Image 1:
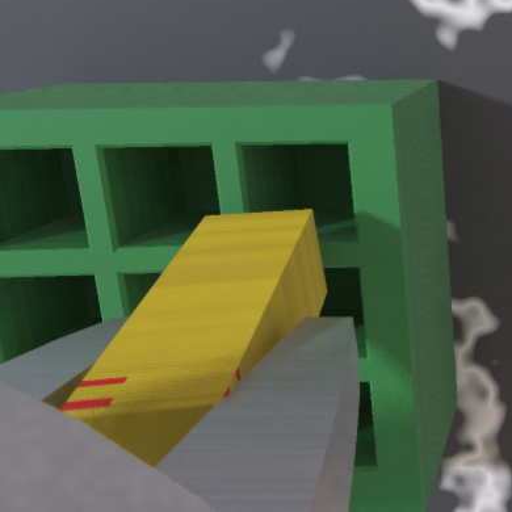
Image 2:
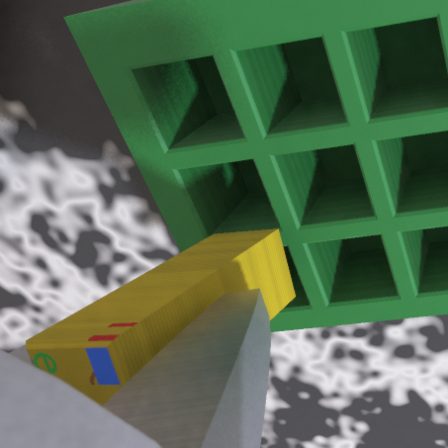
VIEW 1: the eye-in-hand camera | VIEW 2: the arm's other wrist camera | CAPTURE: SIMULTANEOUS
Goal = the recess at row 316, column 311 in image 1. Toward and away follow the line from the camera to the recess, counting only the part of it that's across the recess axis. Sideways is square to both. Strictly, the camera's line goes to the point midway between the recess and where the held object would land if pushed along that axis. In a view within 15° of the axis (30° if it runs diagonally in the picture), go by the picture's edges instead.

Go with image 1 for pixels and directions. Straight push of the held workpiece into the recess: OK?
Not yet. Swing the held workpiece's tail end 6° left and 12° up in the image, pivoting on its leading end. Move the held workpiece 0.0035 m right and 0.0129 m down in the image. Then slide it straight in.

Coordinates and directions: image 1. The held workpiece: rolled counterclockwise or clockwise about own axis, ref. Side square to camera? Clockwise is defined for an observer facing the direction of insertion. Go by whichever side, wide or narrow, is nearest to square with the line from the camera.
Counterclockwise
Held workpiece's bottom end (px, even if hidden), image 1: [270, 252]
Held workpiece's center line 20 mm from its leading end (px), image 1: [227, 332]
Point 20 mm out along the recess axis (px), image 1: [259, 378]
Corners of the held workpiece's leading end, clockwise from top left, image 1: [214, 217], [308, 211], [322, 284], [232, 291]
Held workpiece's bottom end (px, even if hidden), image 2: [257, 263]
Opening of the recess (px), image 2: [228, 201]
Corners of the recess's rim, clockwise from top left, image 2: [176, 171], [251, 160], [279, 229], [207, 238]
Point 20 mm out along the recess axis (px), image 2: [175, 257]
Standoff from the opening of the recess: 0.0045 m
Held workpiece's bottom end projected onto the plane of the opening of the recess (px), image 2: [265, 251]
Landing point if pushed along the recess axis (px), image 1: [282, 242]

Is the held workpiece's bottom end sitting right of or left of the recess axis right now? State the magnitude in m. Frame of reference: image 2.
Right, 0.0122 m

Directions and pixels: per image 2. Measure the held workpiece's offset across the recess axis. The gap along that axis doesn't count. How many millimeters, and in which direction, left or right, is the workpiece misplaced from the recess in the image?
12.2 mm, right
